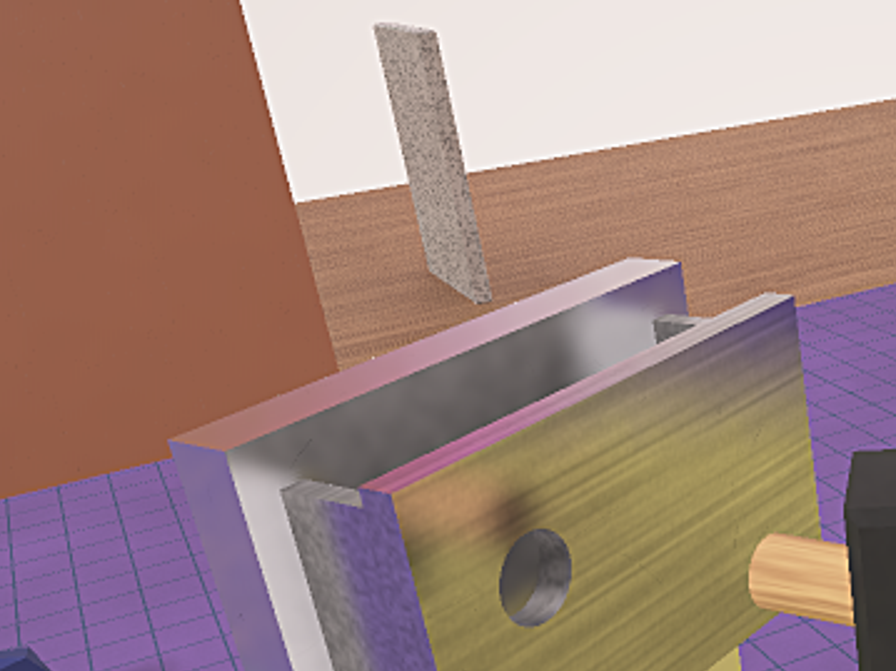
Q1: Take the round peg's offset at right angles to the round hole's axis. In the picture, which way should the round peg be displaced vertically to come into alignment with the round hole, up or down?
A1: Down
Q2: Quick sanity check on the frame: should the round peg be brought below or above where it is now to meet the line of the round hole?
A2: Below
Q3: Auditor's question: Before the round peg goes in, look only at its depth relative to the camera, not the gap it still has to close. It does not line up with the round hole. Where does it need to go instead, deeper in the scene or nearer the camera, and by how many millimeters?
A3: Nearer the camera, 14.5 mm
